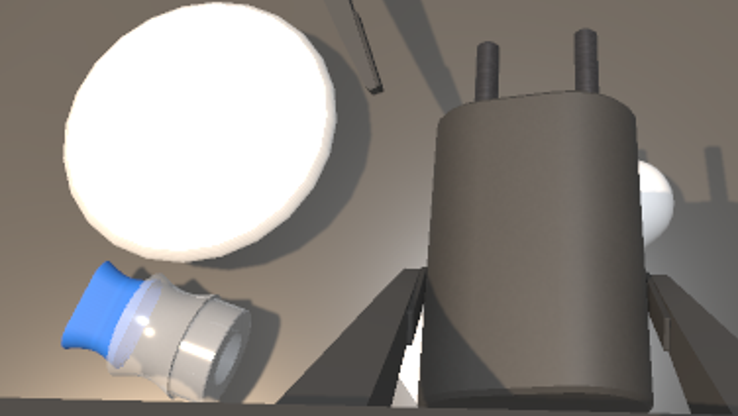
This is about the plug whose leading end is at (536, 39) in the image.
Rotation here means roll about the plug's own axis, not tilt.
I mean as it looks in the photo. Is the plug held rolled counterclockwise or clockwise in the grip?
Counterclockwise

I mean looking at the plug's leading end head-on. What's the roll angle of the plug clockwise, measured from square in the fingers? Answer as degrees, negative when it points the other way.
17

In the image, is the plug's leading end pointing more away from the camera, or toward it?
Away
